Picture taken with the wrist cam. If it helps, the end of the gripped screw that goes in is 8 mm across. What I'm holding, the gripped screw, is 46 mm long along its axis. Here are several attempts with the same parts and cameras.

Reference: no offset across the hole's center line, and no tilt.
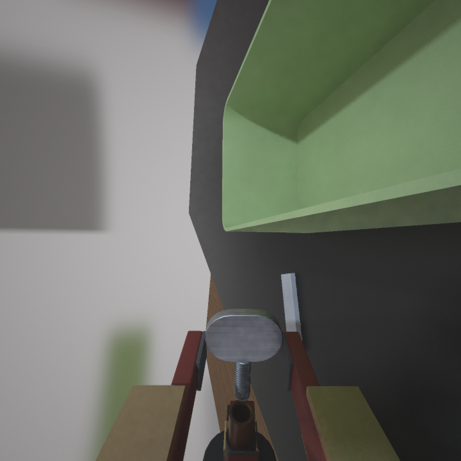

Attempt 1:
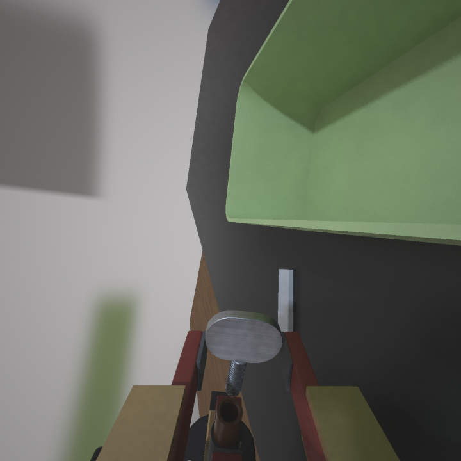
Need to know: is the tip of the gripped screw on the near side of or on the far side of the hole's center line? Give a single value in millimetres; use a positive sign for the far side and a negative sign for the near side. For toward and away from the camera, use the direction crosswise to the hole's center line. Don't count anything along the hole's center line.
4

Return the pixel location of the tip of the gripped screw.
[232, 389]

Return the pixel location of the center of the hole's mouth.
[229, 410]

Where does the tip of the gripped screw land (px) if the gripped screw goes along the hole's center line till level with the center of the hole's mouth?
[230, 401]

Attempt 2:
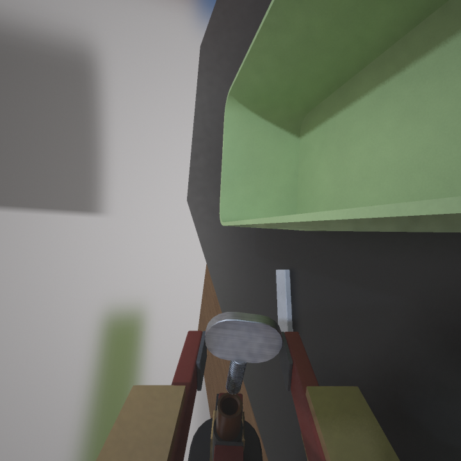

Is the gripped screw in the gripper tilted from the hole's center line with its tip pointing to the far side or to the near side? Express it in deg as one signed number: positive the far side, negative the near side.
4.8

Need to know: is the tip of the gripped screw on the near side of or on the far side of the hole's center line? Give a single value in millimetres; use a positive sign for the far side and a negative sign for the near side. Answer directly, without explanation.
1

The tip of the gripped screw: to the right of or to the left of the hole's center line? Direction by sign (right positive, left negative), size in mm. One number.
1

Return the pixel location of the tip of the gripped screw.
[233, 386]

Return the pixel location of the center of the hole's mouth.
[229, 404]

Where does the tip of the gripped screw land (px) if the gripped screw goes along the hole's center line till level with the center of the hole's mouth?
[232, 402]

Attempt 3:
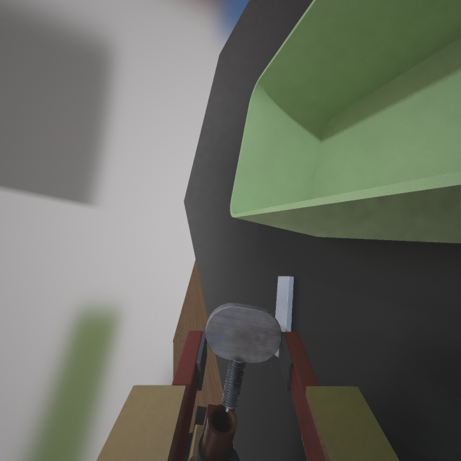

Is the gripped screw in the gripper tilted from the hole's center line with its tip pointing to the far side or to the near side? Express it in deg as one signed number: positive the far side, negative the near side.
-12.2

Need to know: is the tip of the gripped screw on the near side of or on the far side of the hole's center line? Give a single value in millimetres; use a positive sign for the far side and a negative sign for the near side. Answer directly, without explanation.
7

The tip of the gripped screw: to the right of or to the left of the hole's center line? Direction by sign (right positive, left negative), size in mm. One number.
1

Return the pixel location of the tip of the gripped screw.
[229, 402]

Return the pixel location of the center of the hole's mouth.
[222, 419]

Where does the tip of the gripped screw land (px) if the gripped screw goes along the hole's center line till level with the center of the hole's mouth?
[229, 405]

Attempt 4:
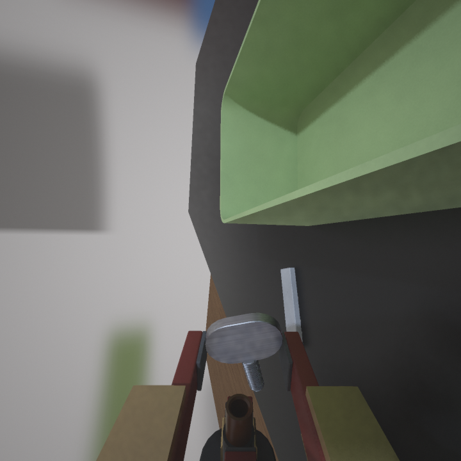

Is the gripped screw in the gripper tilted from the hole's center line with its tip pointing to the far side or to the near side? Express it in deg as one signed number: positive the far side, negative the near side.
11.9

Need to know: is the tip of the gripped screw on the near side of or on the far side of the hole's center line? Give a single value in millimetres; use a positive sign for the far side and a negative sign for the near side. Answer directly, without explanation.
8

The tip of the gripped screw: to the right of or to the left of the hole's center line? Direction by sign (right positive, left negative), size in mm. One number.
8

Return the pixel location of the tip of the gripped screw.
[256, 383]

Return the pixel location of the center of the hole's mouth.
[239, 406]

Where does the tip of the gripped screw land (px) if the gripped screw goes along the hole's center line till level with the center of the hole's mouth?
[256, 391]

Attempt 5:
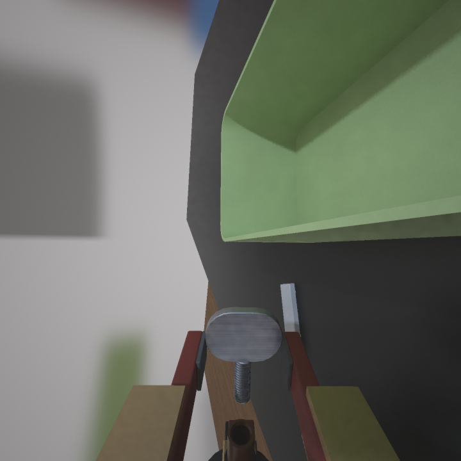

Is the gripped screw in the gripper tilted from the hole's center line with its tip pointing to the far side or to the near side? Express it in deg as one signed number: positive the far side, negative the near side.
-2.6

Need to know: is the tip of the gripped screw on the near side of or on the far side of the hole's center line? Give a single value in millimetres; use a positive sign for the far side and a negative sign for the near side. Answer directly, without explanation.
4

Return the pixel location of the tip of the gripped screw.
[242, 397]

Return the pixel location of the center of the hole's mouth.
[241, 433]

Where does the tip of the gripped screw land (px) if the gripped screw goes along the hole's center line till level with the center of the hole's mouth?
[241, 423]

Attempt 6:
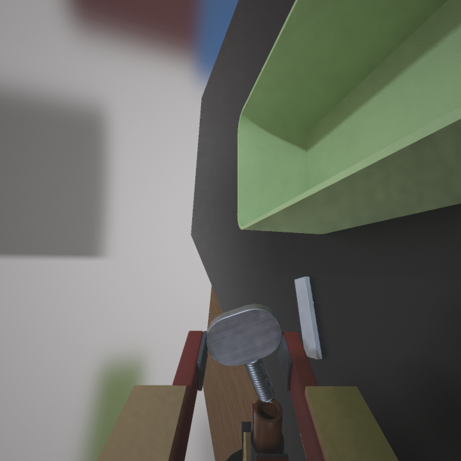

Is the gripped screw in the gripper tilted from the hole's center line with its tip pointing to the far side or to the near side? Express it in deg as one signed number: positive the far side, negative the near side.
4.3

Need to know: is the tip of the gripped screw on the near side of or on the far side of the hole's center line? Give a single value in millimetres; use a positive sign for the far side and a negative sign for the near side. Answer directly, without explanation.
3

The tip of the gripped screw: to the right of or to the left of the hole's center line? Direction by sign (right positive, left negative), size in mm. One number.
-1

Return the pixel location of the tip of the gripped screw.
[267, 395]

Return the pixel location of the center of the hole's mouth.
[268, 408]

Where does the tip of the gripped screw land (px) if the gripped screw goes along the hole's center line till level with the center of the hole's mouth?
[266, 402]

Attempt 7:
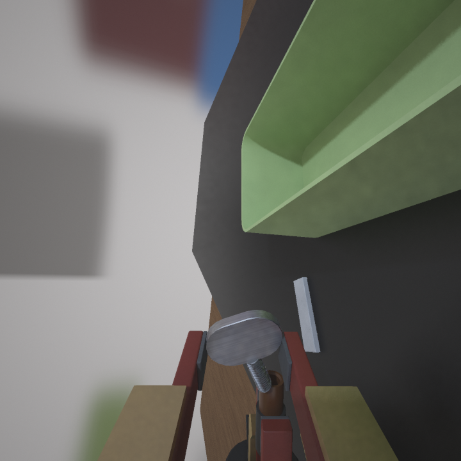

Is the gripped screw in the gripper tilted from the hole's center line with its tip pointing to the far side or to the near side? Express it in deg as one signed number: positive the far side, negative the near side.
22.3

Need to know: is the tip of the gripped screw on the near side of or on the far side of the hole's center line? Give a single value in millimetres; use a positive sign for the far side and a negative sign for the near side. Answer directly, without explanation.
-8

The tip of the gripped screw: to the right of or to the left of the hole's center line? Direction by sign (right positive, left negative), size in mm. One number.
-3

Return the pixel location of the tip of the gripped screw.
[264, 384]

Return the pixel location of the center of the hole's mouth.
[271, 378]

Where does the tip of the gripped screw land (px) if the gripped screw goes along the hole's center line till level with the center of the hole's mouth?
[264, 388]
